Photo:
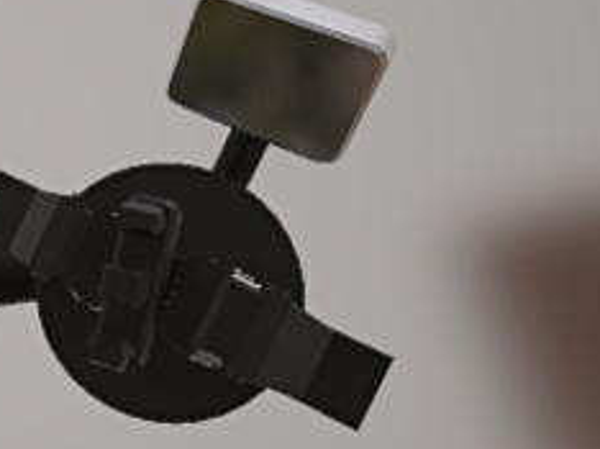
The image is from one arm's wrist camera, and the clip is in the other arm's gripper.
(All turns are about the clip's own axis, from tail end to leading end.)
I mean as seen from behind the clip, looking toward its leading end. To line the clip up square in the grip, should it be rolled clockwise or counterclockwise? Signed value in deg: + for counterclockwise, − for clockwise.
12.0
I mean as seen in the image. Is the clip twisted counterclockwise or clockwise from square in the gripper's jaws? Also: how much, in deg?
counterclockwise, 12.0°
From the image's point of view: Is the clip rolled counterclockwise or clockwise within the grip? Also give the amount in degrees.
counterclockwise, 12.0°
